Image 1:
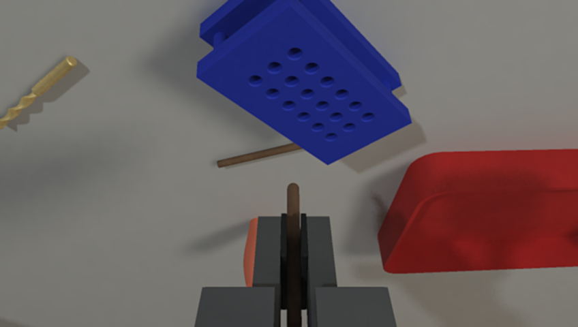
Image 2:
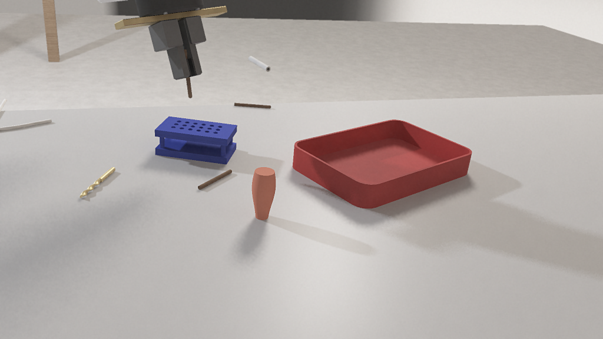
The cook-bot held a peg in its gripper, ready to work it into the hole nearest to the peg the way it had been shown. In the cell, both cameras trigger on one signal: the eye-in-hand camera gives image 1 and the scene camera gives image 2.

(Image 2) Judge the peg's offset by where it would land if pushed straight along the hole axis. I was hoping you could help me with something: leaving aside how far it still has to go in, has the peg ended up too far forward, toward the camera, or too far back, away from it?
forward
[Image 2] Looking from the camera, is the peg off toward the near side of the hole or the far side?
Near side
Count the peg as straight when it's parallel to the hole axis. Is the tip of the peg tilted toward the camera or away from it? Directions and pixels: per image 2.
toward
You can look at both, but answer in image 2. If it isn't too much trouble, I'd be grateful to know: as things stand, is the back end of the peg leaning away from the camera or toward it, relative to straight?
Away
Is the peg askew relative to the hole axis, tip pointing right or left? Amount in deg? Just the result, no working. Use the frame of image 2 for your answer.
right, 7 deg
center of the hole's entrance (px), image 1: (288,105)
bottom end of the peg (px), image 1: (293,184)
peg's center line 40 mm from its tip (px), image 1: (294,296)
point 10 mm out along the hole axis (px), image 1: (290,126)
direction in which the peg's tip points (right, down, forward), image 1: [0.00, -0.73, 0.68]
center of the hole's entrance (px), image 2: (190,129)
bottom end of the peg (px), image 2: (190,98)
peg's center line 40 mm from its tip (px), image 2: (185,58)
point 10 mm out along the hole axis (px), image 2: (190,120)
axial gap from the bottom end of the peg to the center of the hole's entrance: 33.8 mm
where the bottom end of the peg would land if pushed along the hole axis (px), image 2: (190,129)
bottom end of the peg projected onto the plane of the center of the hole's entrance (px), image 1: (287,107)
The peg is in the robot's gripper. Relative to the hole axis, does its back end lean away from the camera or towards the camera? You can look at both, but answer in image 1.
towards
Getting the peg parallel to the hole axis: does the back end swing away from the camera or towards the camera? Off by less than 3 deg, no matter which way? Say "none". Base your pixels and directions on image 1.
away
